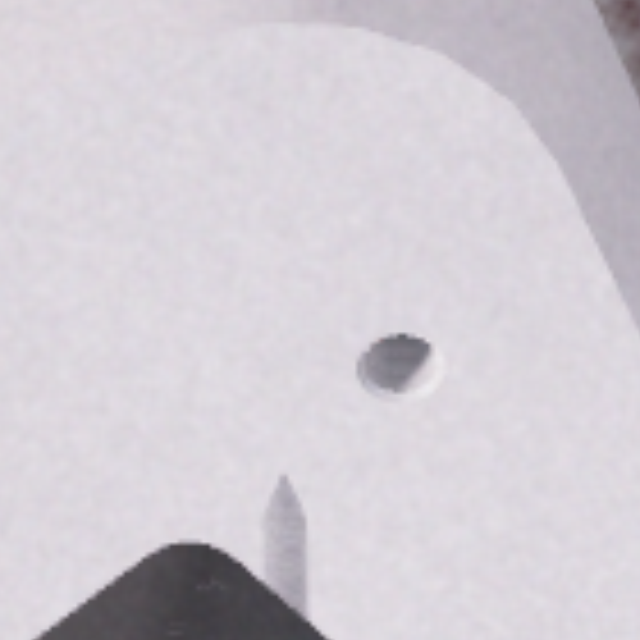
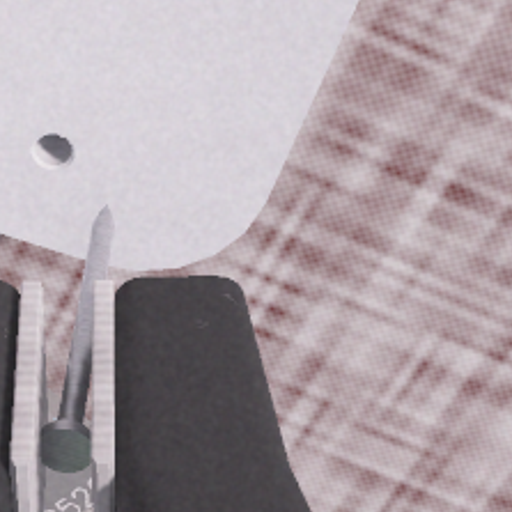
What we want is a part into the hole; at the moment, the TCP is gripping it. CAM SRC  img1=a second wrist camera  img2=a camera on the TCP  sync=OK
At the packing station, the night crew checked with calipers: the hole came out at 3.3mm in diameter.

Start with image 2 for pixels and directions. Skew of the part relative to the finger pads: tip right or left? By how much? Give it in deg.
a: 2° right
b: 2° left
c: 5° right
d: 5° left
c
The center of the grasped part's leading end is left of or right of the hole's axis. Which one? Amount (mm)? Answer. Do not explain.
5 mm right
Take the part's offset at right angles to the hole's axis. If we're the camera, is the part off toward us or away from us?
toward us
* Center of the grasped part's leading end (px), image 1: (283, 475)
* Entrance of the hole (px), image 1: (401, 368)
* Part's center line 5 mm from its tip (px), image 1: (285, 556)
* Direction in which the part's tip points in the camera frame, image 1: [-0.06, -0.66, 0.75]
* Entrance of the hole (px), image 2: (53, 151)
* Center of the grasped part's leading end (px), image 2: (107, 205)
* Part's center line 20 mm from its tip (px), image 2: (81, 355)
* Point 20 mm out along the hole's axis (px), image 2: (24, 284)
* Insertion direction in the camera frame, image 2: [0.07, -0.55, 0.83]
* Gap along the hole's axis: 11 mm
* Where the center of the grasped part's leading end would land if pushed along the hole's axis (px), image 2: (118, 136)
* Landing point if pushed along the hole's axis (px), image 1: (280, 314)
